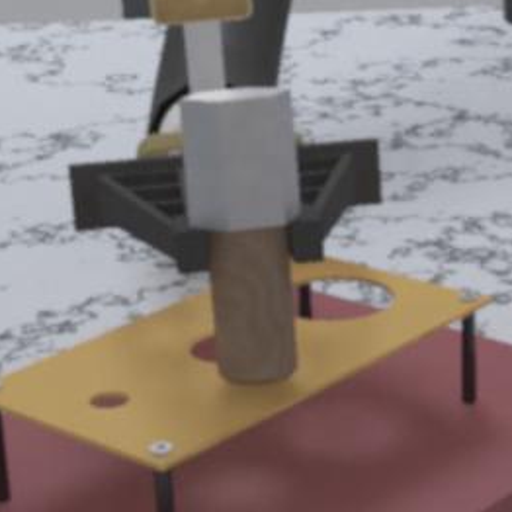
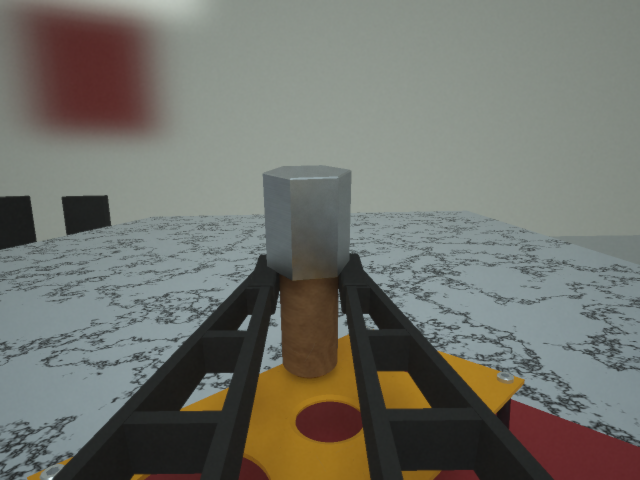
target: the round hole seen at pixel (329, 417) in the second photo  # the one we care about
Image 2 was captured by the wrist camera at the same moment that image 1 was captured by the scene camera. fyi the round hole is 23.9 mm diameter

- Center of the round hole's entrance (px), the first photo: [227, 345]
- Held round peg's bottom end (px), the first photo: [258, 376]
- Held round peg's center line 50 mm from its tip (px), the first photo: [244, 206]
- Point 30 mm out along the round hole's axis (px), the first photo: [222, 253]
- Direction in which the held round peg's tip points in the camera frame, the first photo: [0.07, 0.97, 0.22]
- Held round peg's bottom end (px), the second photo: [310, 363]
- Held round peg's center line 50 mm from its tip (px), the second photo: [308, 254]
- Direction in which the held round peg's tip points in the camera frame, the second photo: [0.00, 0.95, 0.32]
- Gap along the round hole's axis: 3.3 mm
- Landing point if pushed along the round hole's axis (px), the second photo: [310, 370]
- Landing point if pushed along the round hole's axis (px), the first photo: [259, 386]

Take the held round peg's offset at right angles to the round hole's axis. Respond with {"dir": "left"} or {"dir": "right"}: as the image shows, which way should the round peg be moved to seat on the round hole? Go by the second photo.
{"dir": "right"}

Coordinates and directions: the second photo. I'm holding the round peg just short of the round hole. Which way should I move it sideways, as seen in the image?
Right.

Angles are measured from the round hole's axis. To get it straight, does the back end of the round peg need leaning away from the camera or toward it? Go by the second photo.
Away from the camera

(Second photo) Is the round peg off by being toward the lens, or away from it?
Away from the lens, 33.0 mm.

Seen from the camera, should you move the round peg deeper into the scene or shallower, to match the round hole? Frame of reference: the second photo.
Shallower

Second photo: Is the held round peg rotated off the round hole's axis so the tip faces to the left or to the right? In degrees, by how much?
Left, 1.3°
